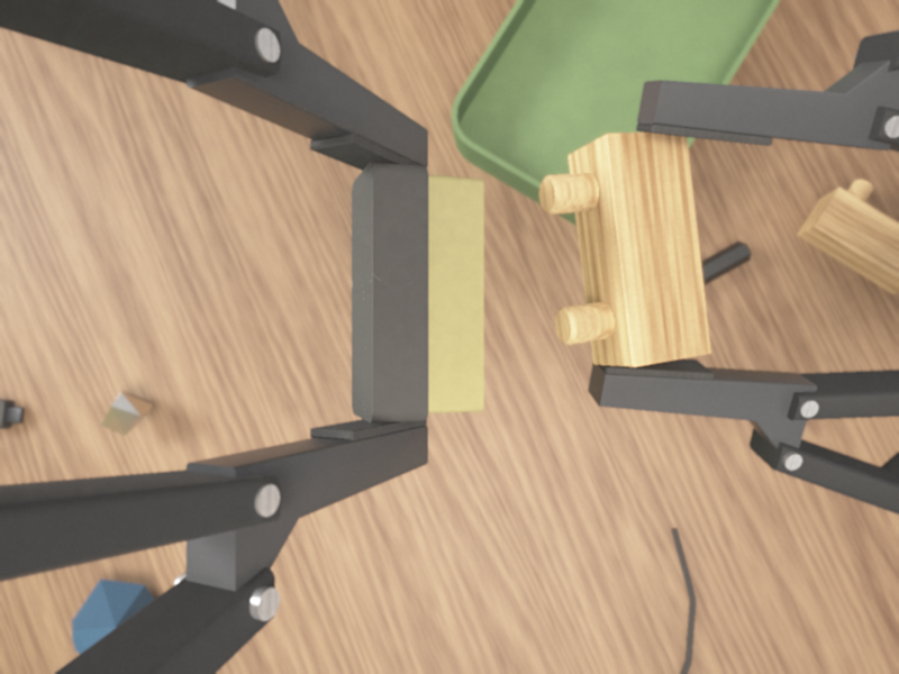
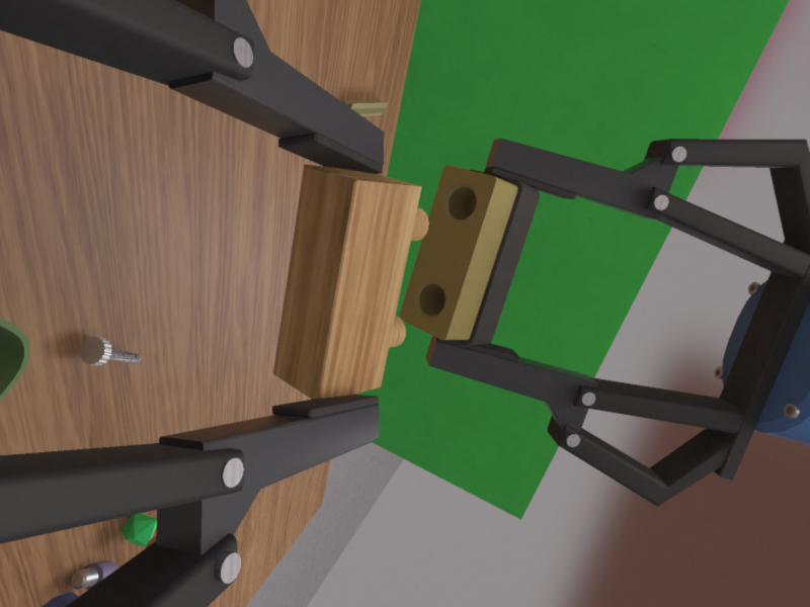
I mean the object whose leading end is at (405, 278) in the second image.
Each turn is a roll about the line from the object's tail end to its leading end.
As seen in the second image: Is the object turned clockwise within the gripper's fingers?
Yes
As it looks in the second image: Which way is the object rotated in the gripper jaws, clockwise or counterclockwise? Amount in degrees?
20° clockwise
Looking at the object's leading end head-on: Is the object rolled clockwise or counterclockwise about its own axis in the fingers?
Counterclockwise
